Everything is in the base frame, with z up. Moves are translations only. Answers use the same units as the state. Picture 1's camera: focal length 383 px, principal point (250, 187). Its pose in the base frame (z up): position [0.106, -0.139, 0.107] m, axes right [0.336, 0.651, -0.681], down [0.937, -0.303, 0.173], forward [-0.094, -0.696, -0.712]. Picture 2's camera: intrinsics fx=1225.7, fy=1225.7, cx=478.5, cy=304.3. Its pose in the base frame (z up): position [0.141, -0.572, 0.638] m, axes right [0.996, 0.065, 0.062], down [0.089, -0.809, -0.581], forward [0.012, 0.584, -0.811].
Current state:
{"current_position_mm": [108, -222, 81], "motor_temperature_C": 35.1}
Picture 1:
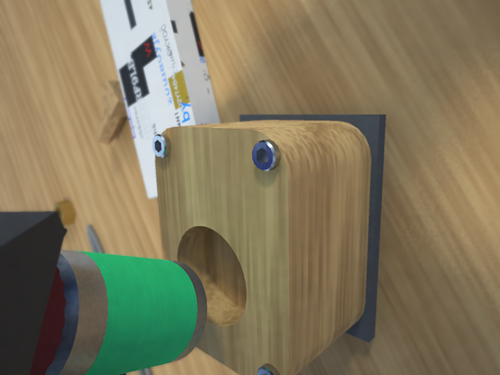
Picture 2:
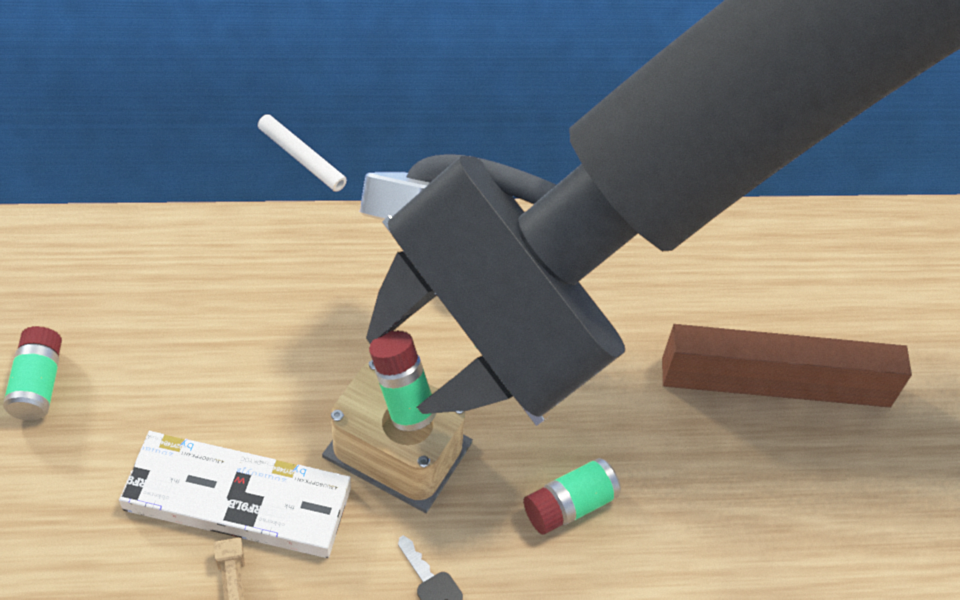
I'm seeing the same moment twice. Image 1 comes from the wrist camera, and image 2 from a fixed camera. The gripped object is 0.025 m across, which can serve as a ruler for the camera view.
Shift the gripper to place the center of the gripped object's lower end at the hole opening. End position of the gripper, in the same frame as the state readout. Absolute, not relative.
[104, -218, 70]
